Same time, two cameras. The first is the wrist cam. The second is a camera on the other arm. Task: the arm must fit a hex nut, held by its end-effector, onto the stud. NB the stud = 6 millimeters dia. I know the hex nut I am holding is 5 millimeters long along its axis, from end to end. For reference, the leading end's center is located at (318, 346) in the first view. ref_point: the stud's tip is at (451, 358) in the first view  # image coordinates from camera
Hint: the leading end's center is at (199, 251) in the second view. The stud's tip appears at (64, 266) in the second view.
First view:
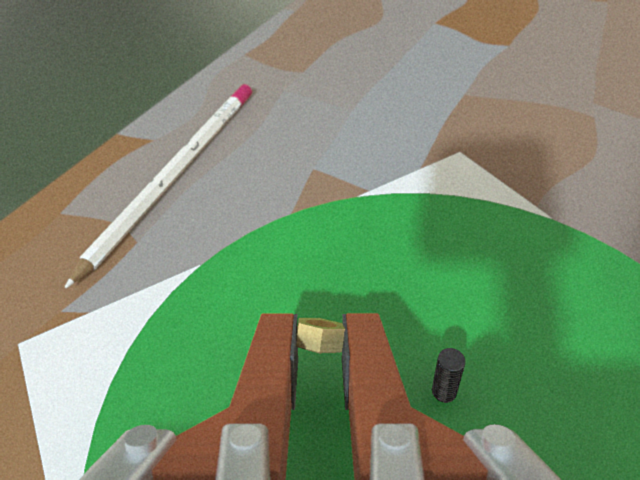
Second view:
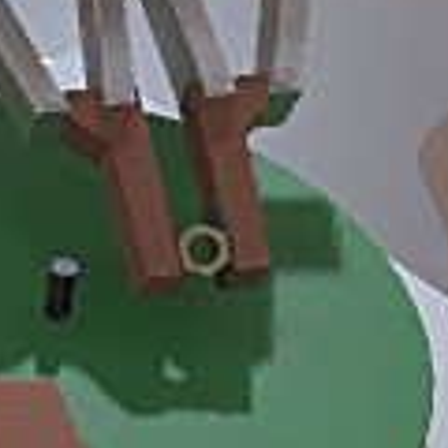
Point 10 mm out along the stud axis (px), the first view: (458, 331)
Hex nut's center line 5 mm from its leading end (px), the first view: (321, 323)
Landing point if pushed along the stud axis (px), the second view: (196, 264)
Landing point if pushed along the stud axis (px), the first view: (319, 356)
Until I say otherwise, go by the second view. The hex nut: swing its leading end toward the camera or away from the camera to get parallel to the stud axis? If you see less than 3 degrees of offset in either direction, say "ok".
Toward
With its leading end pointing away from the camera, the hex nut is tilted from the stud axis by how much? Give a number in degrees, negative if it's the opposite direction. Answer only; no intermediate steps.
43
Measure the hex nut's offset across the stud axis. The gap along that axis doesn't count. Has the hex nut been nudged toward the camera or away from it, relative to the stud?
Away from it
